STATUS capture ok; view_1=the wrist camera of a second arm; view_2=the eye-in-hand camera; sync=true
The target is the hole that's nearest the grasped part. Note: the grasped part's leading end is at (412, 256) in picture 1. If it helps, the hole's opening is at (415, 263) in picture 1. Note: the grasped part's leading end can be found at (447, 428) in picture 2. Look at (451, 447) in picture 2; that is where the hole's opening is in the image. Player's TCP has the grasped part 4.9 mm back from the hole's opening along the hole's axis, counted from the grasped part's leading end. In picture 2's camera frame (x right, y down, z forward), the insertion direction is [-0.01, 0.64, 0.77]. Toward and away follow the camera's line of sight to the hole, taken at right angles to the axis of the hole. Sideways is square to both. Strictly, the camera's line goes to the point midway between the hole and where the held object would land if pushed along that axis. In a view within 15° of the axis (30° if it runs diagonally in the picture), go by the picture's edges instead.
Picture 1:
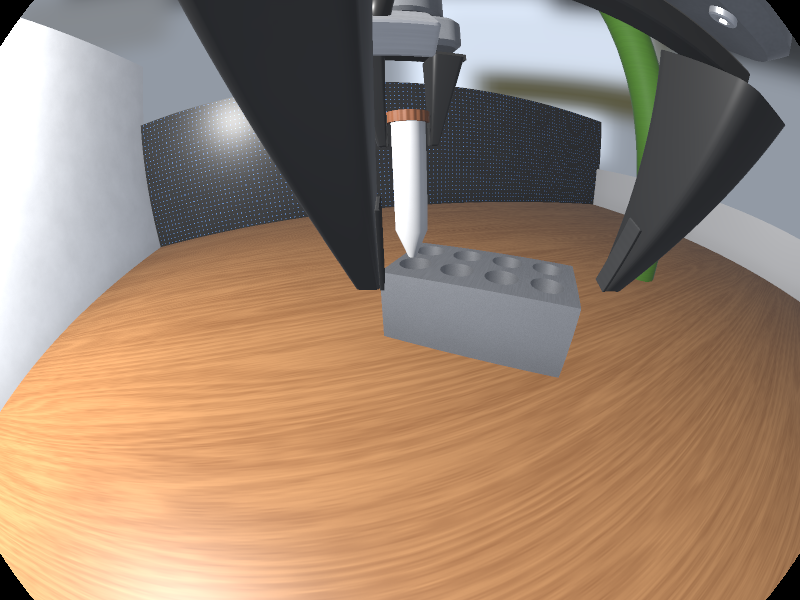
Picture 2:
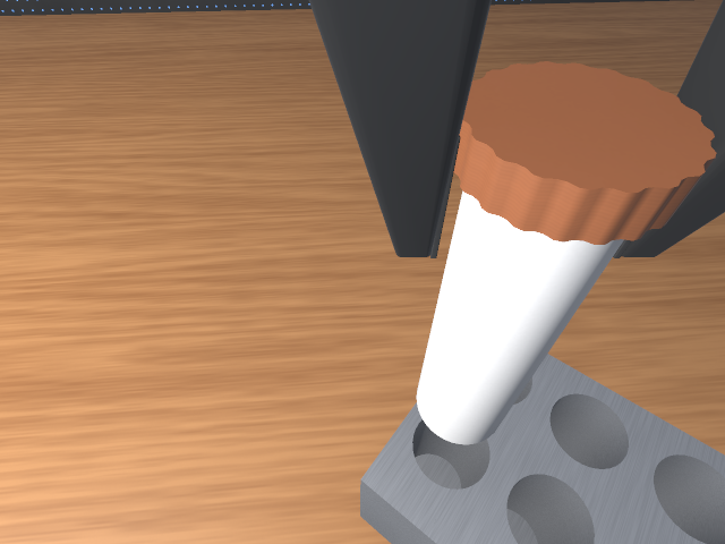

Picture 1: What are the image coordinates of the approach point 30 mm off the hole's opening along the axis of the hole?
(415, 229)
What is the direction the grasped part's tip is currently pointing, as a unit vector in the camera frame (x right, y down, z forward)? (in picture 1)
[0.04, 0.88, 0.47]
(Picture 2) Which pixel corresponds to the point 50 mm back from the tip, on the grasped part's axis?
(475, 362)
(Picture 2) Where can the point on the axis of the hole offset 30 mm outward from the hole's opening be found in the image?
(467, 416)
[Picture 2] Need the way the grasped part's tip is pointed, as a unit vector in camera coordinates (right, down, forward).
[0.00, 0.64, 0.77]
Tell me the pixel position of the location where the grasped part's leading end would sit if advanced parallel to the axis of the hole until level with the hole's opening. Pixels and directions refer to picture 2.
(445, 433)
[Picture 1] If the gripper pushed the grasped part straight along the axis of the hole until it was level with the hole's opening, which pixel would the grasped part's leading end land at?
(412, 261)
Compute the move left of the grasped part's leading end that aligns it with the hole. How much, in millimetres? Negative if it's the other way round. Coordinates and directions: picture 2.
-4
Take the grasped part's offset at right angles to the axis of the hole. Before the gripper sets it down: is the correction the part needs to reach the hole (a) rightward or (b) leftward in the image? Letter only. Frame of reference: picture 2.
a
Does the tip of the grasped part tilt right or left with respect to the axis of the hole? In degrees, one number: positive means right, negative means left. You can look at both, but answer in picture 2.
1
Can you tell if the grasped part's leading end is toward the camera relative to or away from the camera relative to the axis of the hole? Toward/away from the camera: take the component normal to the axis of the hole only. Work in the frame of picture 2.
Away
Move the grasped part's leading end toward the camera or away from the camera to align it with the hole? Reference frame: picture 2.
Toward
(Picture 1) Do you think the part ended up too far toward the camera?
No
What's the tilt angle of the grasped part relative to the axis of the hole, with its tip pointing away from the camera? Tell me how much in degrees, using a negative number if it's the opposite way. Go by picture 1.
0
